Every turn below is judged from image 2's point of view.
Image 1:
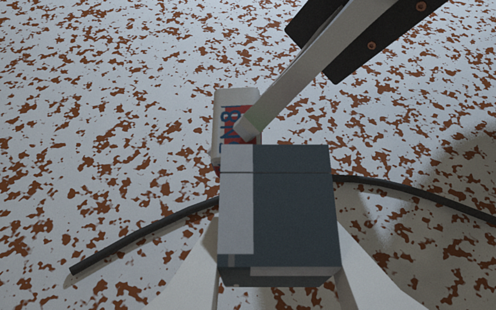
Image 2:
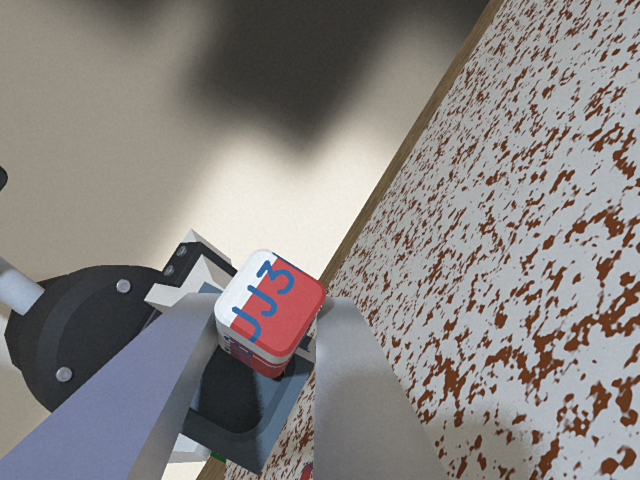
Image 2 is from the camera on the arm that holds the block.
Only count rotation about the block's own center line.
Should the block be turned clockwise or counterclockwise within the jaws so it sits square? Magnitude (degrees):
Counterclockwise, 30°
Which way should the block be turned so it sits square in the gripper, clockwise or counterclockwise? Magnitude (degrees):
Counterclockwise, 30°
